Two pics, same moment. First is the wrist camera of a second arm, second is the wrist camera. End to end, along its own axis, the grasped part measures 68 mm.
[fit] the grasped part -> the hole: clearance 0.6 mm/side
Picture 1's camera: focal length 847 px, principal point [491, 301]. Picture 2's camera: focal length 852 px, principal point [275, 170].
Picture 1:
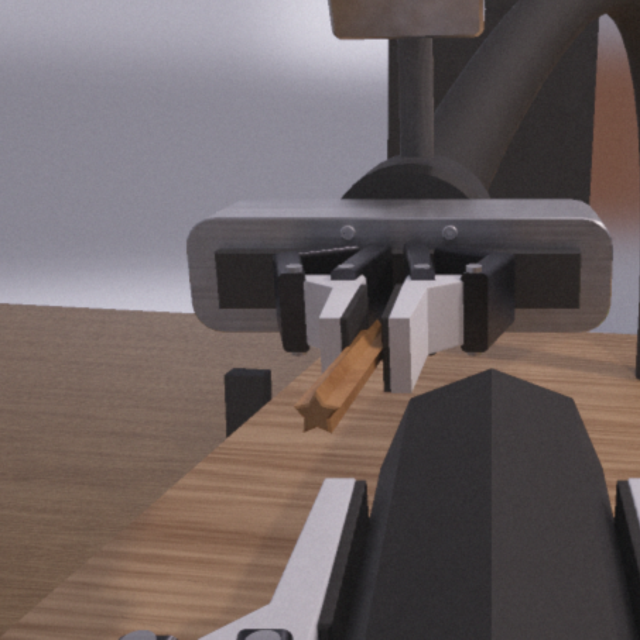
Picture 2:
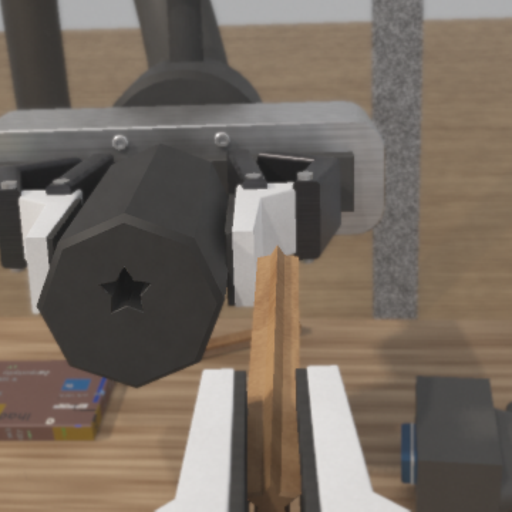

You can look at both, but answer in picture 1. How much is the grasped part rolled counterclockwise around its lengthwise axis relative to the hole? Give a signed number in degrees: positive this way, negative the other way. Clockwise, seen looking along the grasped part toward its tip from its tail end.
0

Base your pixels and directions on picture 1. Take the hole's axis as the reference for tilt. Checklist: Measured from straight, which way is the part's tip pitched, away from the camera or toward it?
The tip is pitched 10° toward the camera.

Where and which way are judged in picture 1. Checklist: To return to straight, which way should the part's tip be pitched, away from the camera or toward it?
The tip should be pitched 10° away from the camera.

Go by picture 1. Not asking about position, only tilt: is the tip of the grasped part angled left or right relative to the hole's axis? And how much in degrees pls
5 degrees left

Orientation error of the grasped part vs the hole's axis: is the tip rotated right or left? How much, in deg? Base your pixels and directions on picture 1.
5 degrees left
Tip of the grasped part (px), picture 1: [316, 415]
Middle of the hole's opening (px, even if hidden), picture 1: [494, 448]
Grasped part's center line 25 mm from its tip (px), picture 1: [344, 379]
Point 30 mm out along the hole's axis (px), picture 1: [494, 377]
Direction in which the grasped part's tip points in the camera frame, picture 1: [-0.04, 0.18, -0.98]
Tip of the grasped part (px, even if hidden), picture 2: [278, 261]
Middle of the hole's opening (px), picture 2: [125, 292]
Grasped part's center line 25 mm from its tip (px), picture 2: [276, 330]
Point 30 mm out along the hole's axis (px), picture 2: [101, 353]
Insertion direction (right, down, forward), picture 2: [-0.02, -0.25, 0.97]
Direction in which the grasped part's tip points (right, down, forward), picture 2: [0.02, -0.43, 0.90]
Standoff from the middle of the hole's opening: 1.3 mm
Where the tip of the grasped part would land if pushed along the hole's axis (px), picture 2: [277, 259]
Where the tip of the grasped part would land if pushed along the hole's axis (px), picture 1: [314, 418]
